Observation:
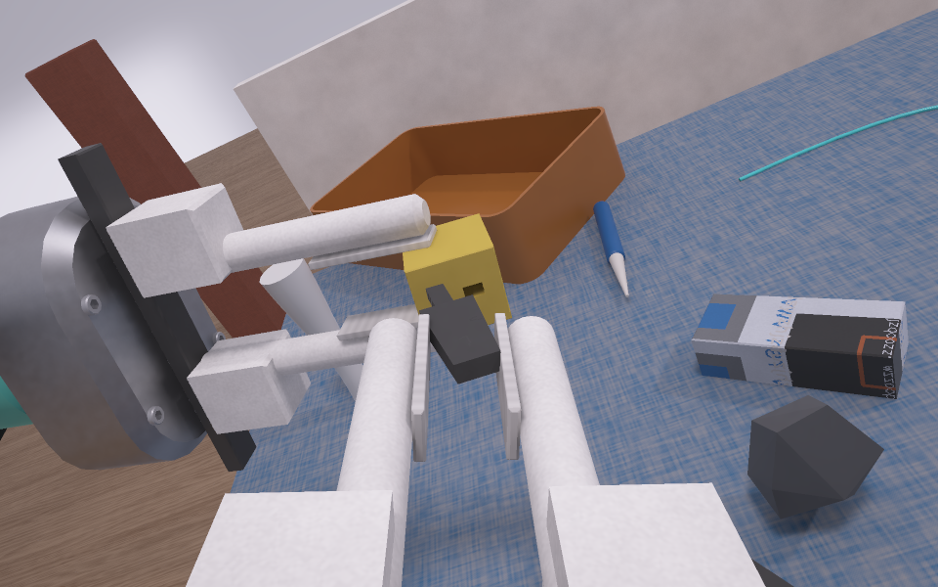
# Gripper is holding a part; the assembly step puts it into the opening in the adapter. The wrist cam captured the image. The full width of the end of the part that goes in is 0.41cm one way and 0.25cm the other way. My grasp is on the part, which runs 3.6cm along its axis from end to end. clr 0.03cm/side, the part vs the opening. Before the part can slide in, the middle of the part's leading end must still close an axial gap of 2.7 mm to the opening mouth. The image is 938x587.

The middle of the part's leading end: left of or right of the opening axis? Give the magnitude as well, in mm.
left, 8.5 mm
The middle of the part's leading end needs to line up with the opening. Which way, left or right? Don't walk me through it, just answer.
right
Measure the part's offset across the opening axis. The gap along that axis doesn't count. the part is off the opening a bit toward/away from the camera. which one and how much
toward, 3.7 mm
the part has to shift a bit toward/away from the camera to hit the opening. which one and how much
away, 3.7 mm
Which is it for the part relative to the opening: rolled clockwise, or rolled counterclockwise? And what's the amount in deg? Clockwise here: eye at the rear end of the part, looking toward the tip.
clockwise, 4°
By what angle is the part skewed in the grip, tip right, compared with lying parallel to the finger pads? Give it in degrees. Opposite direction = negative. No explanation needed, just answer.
-13
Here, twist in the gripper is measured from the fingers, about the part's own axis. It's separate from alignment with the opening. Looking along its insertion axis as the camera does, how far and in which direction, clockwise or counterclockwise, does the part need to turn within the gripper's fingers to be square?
It needs to turn 11° clockwise in the fingers.
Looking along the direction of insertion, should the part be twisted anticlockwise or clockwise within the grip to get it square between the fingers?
clockwise
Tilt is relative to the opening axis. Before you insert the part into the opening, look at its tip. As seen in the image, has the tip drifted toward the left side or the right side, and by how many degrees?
The left side, 8 degrees
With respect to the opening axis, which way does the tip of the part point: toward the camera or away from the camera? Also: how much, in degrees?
0°
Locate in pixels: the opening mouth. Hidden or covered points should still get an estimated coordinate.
(473, 290)
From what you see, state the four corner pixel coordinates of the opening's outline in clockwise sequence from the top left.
(462, 287), (482, 282), (485, 293), (465, 299)
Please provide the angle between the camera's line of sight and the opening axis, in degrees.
26°
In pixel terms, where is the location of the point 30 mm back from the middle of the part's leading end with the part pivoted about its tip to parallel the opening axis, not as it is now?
(448, 359)
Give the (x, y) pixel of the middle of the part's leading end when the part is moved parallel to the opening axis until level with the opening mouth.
(434, 285)
